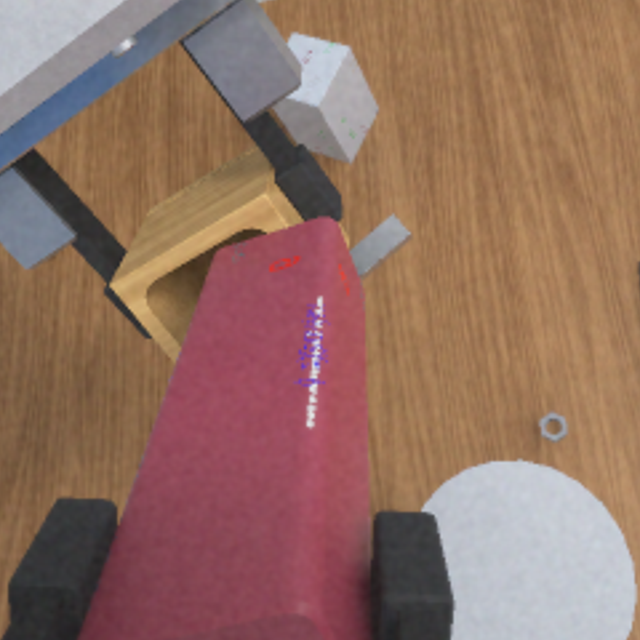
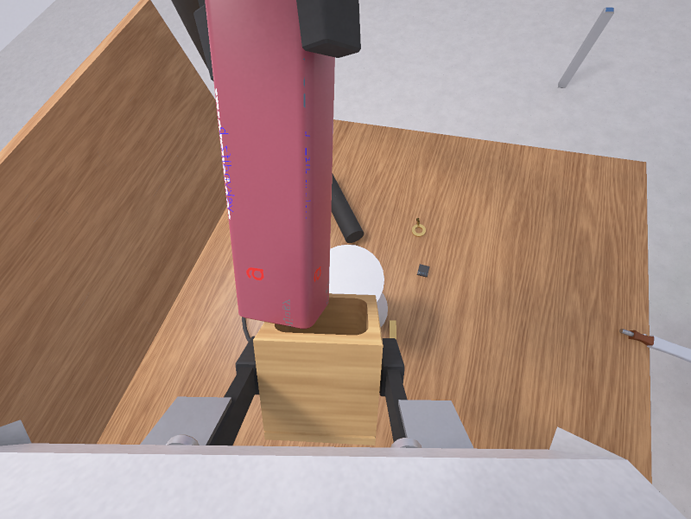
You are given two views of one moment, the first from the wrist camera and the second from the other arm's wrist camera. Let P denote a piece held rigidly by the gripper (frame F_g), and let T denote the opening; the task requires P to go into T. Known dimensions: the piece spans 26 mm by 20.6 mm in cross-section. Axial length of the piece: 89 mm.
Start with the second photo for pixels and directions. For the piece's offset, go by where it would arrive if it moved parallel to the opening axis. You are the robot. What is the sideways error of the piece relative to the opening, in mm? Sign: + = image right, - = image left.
-13 mm

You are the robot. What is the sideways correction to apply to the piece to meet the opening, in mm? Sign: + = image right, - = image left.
+13 mm

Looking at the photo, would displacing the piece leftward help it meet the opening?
No

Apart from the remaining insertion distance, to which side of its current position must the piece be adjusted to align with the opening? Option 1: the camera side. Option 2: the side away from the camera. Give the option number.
1

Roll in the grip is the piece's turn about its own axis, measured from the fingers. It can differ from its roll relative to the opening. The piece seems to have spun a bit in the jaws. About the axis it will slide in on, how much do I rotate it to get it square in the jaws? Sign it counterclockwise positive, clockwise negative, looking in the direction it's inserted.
-22°

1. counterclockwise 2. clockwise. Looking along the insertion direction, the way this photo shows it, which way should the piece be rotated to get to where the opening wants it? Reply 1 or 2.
1

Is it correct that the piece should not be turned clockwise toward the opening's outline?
Yes

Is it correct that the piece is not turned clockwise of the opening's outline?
No
